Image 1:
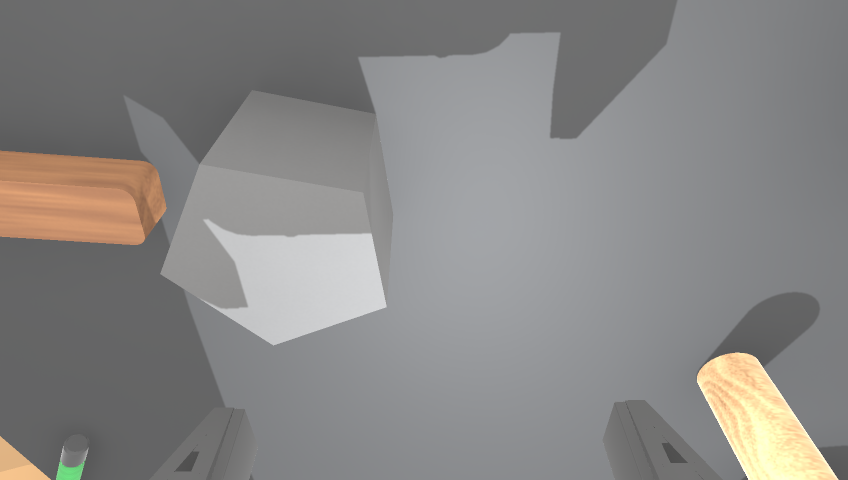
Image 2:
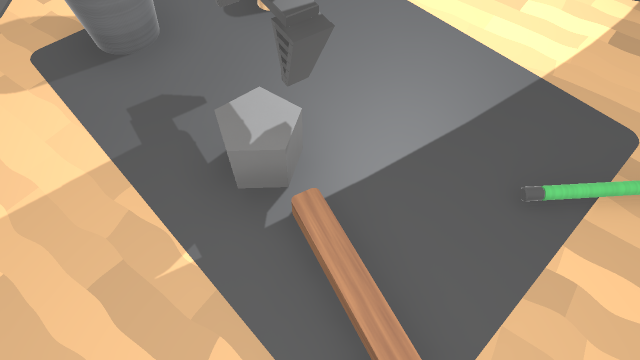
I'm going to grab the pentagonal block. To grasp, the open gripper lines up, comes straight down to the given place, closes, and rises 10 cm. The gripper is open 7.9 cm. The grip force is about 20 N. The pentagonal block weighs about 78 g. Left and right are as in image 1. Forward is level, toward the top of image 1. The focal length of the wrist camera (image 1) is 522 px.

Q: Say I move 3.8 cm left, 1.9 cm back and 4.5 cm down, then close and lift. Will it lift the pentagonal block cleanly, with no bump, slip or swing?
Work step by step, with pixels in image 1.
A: Open fingertips: (180, 335) and (432, 331)
Their height above the table: 2.6 cm
Way in: clear.
Between the pads: nothing. They close 0.6 cm to the side of it.
Answer: No
